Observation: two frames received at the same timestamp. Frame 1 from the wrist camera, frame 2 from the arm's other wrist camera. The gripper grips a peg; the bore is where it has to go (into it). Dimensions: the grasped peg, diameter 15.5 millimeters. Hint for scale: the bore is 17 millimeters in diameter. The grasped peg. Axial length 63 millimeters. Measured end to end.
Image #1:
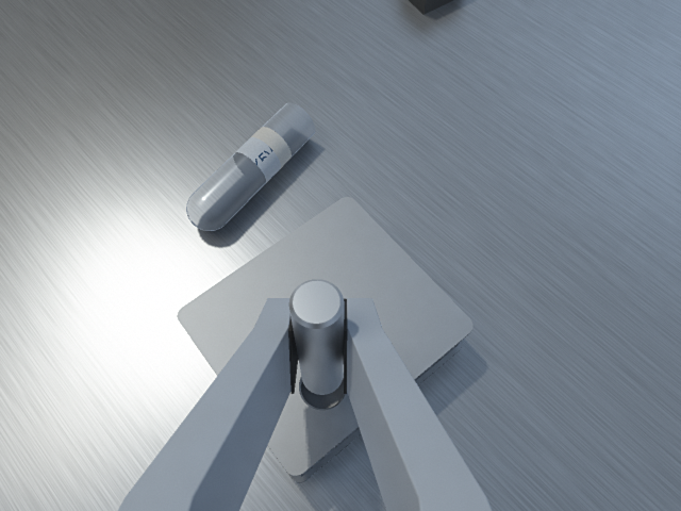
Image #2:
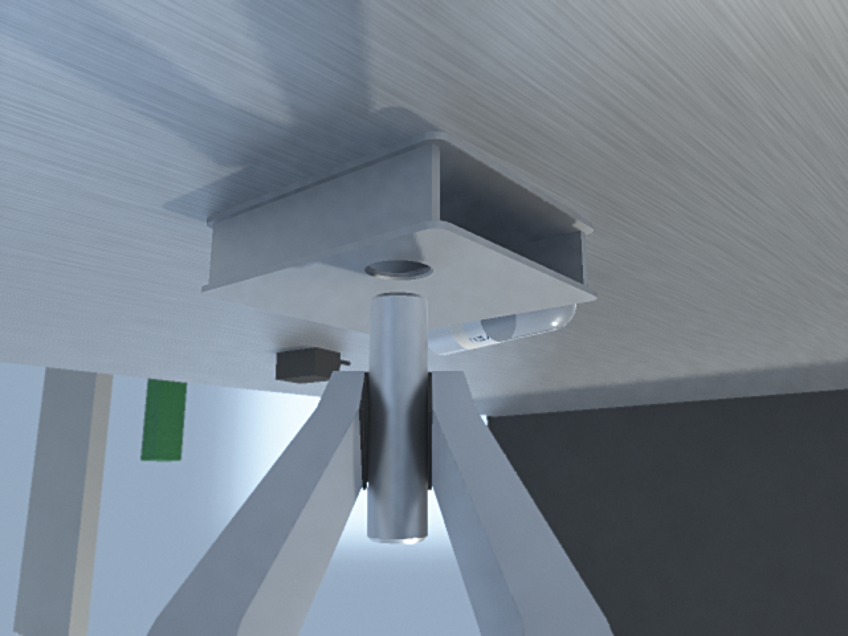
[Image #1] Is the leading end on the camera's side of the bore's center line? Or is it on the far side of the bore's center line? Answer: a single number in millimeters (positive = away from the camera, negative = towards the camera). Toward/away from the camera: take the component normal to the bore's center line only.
+2.2

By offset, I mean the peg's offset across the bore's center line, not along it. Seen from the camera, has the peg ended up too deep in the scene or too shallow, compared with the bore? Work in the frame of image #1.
Too deep

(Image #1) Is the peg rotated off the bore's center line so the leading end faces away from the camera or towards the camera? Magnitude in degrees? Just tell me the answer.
towards, 3°
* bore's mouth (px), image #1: (322,386)
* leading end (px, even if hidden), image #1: (322,375)
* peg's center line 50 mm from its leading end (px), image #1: (317,320)
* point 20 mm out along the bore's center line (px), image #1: (321,371)
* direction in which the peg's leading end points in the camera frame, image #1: [0.00, 0.51, 0.86]
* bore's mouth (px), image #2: (398,270)
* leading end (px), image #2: (398,297)
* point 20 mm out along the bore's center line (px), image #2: (398,344)
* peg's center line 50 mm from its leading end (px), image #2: (397,489)
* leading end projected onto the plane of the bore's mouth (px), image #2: (399,273)
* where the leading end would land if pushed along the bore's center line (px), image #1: (322,380)

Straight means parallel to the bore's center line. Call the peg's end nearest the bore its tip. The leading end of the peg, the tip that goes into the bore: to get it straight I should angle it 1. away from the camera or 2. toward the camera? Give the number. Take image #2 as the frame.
1

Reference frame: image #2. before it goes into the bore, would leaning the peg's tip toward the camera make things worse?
yes
